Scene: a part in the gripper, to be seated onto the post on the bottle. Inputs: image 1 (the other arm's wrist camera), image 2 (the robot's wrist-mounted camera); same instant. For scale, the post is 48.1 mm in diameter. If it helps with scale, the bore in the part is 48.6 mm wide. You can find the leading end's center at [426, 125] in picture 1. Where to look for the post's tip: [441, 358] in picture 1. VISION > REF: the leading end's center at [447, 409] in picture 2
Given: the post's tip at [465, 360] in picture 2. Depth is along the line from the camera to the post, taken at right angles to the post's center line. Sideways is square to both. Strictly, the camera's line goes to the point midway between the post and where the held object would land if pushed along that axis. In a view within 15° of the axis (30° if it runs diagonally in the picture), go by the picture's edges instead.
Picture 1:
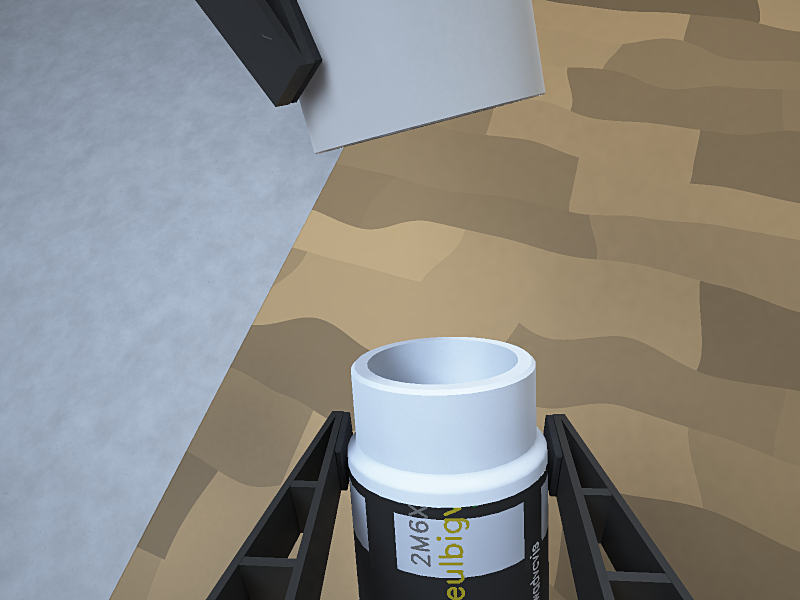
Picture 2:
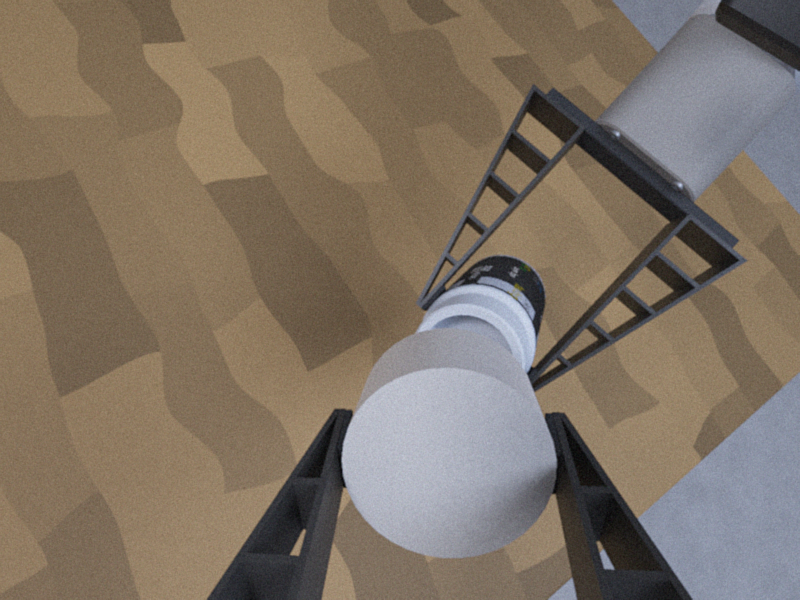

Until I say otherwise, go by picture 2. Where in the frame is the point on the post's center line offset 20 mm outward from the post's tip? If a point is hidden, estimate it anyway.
[455, 378]
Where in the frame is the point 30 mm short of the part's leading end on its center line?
[447, 463]
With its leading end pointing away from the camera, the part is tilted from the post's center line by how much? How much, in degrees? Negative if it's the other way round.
6
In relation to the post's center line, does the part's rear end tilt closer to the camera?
yes
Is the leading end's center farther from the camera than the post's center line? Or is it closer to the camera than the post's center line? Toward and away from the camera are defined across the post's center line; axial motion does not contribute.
closer
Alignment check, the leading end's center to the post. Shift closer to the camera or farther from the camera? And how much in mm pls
farther, 7.8 mm
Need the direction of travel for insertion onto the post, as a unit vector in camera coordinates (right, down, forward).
[0.31, -0.24, 0.92]
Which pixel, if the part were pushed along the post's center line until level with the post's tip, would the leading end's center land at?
[479, 348]
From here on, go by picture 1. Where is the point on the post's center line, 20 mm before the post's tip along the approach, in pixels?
[438, 284]
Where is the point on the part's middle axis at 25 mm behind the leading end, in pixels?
[400, 5]
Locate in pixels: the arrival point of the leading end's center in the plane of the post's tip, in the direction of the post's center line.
[438, 368]
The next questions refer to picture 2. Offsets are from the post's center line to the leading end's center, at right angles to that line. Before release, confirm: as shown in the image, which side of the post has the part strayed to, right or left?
Right
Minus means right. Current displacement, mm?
-2.7 mm
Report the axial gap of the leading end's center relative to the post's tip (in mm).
58.0 mm
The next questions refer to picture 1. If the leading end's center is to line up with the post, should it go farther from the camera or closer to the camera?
farther
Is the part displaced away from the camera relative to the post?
No
